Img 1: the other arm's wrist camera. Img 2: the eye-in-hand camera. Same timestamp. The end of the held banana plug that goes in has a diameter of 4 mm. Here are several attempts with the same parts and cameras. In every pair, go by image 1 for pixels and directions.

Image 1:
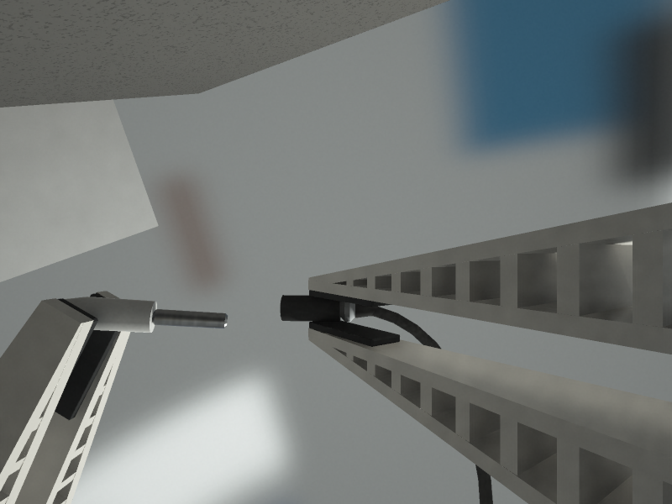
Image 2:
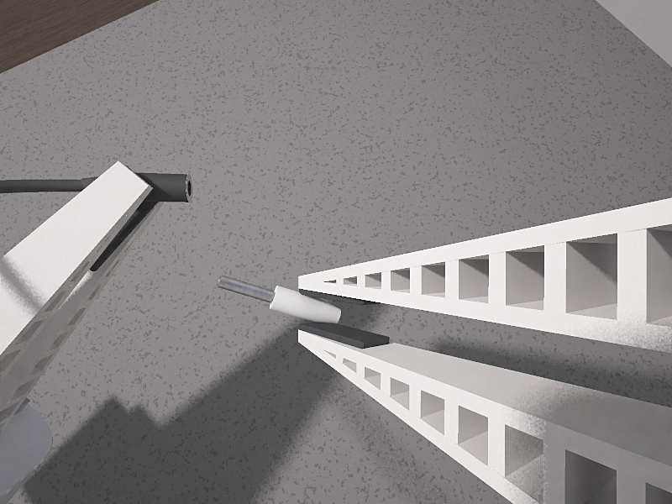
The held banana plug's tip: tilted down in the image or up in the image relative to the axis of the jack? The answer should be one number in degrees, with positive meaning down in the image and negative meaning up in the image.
+3
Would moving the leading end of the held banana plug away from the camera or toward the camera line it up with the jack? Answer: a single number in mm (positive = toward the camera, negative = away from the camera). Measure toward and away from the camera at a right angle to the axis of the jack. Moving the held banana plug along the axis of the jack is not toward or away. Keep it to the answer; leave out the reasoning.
-28
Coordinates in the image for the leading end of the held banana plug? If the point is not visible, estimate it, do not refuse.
(227,321)
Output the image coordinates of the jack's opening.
(283,307)
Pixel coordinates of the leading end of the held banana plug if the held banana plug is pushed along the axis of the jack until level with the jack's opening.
(259,321)

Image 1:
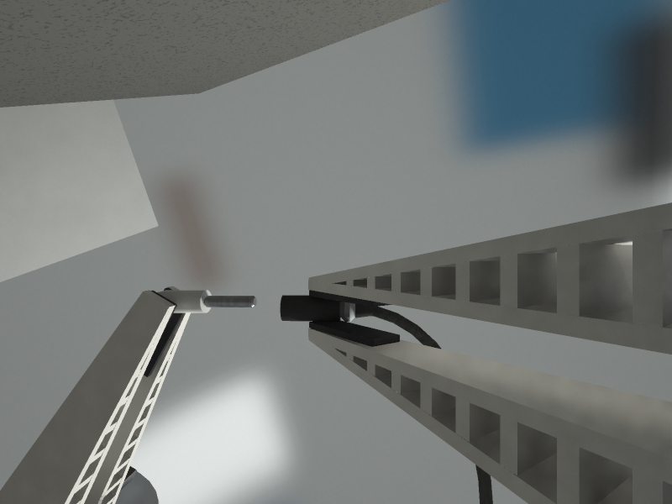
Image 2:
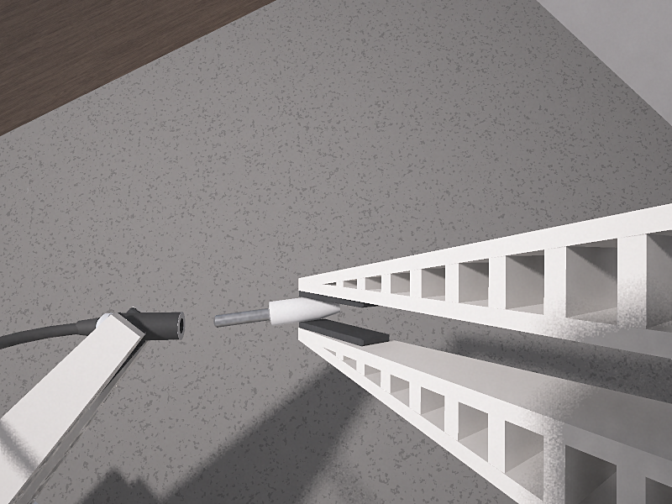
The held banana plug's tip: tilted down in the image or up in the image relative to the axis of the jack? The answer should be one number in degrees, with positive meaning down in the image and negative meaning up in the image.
0
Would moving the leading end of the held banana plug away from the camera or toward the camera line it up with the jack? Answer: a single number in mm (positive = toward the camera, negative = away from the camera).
+1
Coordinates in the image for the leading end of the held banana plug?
(255,301)
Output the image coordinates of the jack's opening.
(283,307)
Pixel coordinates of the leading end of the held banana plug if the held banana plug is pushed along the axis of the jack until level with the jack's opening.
(283,302)

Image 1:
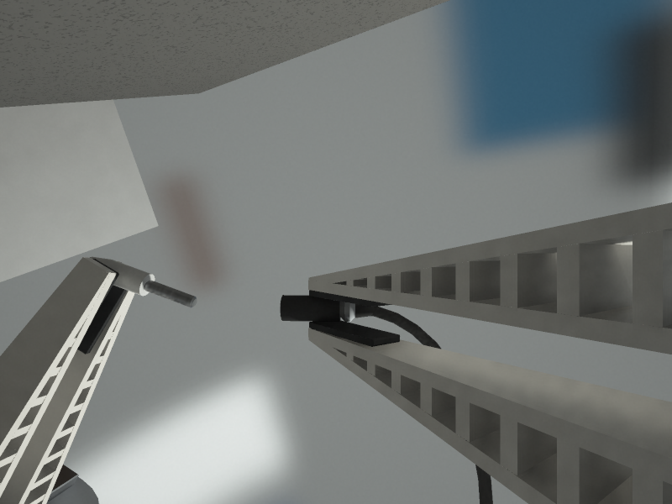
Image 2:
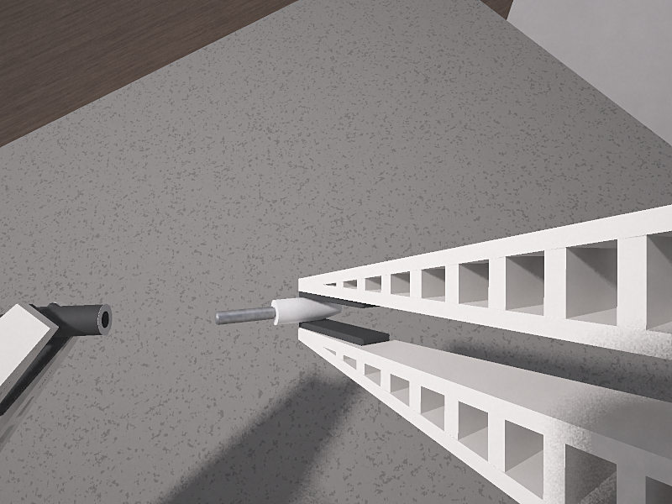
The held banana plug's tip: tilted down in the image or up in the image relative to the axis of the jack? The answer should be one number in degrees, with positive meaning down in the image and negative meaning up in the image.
+19
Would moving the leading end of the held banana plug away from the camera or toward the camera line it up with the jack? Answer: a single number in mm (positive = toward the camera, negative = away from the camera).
-1
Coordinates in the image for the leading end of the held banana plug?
(194,302)
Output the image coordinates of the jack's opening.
(283,307)
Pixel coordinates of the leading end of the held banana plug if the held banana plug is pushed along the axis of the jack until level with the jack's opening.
(282,303)
